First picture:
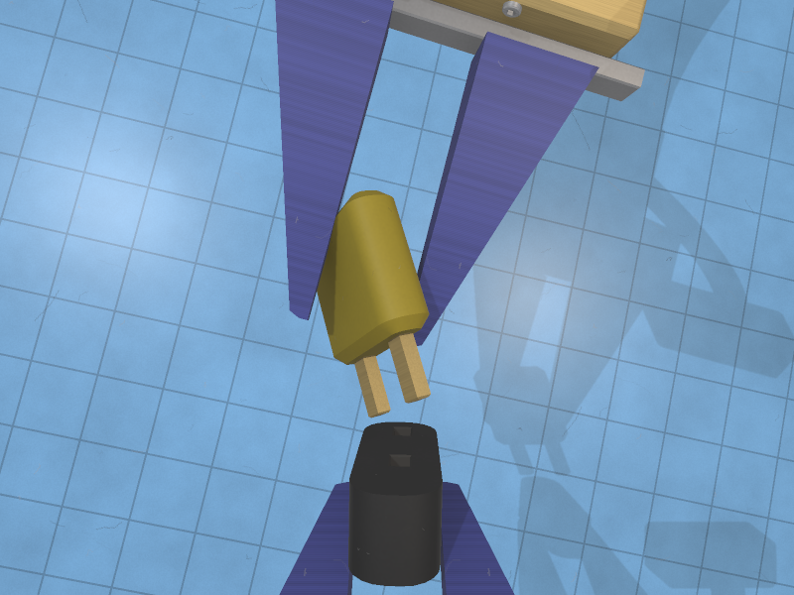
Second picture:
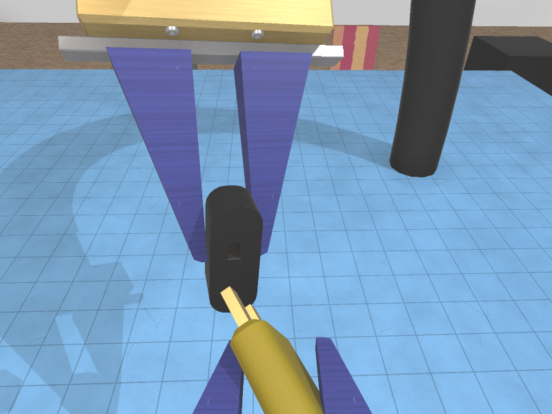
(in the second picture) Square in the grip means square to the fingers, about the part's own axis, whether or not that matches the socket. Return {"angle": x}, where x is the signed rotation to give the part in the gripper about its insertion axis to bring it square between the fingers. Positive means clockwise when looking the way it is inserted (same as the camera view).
{"angle": 18}

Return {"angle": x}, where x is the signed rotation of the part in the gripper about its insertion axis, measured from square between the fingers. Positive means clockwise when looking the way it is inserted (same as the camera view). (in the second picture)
{"angle": -18}

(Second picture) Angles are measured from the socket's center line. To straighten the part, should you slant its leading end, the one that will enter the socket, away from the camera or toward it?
away

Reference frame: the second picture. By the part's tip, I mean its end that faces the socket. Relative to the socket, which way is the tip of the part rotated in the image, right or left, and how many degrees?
Left, 13 degrees

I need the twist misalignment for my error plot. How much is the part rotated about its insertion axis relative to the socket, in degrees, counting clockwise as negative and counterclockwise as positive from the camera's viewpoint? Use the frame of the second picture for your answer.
32°

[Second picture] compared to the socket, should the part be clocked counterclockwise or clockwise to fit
clockwise

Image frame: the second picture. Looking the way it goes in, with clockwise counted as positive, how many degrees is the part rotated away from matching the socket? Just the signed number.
-32

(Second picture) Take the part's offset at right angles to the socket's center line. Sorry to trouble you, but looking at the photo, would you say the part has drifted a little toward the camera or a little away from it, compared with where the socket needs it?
away

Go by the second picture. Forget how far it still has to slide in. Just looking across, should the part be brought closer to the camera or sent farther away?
closer

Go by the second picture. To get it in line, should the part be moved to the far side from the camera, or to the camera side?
To the camera side, 7 mm.
